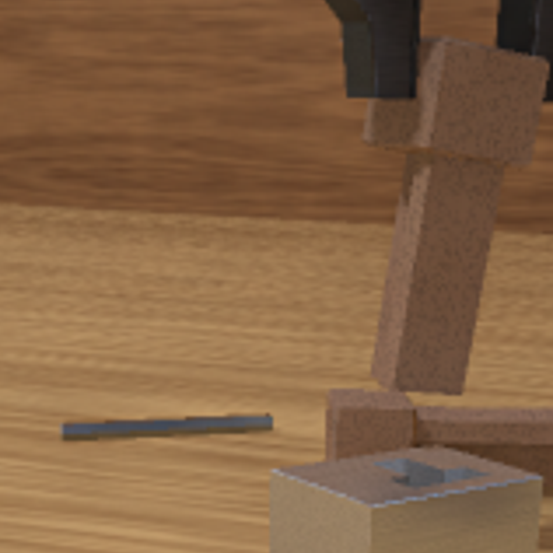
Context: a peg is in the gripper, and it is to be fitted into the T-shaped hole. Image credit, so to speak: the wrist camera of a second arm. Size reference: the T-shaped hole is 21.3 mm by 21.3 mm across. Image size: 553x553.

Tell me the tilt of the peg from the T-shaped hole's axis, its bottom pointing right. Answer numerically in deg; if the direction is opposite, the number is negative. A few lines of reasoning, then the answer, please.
Bottom at [404, 385]
50 mm back along its center line: [445, 151]
If it were straight, that would be at [417, 148]
The difference has a component of 27.8 px right
At about 4.72 px/mm, that's 27.8 / 4.72 = 5.9 mm
Its tail end leans asin(5.9 / 50) = 7° that way, so its bottom points left
Final answer: -7
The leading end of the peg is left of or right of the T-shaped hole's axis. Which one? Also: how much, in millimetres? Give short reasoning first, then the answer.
Bottom at [404, 385], T-shaped hole at [419, 470]
Gap along the axis ≈ 13.1 mm
Pushed straight in, it lands at [401, 443]
Its miss has a component of 19.6 px left
Scale that way ≈ 4.57 px/mm
Offset = 19.6 / 4.57 = 4.3 mm
Final answer: 4.3 mm left
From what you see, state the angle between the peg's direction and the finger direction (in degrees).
8
